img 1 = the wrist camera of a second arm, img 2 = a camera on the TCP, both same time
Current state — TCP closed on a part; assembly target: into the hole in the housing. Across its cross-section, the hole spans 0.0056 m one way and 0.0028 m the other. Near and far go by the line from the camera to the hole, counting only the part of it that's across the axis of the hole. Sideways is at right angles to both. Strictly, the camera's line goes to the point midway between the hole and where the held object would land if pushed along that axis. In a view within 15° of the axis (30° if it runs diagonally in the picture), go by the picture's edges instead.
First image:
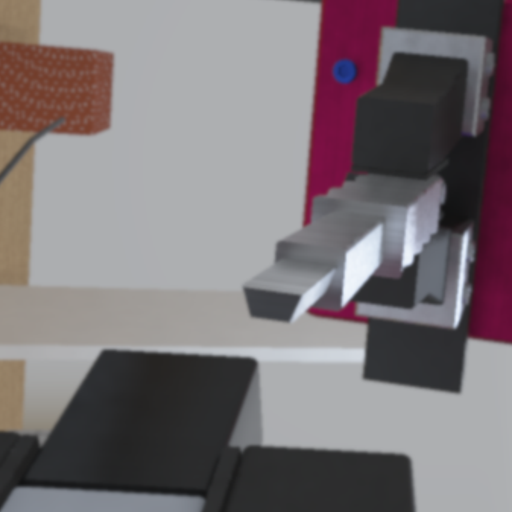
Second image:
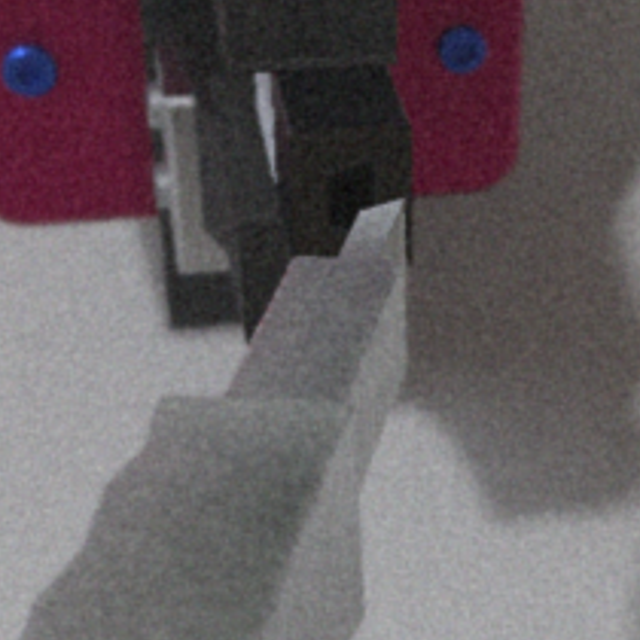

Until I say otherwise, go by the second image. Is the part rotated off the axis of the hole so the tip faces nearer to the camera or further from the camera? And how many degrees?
further, 12°

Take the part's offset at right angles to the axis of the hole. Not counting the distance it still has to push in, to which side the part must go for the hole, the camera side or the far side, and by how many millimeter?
To the far side, 3.5 mm.

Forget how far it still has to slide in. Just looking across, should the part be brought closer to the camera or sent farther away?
farther away

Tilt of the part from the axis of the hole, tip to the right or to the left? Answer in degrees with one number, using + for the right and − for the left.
16

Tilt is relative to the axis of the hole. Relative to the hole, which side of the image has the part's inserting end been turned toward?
Right

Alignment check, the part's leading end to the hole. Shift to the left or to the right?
left

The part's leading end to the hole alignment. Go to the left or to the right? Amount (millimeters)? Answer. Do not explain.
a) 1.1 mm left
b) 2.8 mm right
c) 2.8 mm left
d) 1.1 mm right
a
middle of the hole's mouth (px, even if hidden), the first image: (183, 398)
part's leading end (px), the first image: (271, 305)
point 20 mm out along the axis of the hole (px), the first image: (251, 248)
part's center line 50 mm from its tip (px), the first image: (391, 209)
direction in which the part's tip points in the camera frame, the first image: [-0.13, 0.10, -0.99]
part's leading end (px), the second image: (384, 238)
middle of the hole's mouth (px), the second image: (353, 202)
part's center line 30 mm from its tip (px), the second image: (261, 517)
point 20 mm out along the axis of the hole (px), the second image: (406, 378)
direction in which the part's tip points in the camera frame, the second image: [0.02, -0.43, 0.90]
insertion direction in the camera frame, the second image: [-0.29, -0.53, 0.80]
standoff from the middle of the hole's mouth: 11.1 mm
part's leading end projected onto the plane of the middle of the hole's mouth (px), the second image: (356, 150)
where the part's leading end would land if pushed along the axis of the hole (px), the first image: (237, 398)

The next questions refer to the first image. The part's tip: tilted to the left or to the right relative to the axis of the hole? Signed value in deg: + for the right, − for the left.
-13

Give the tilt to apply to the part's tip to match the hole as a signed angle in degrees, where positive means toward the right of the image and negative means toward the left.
+13°
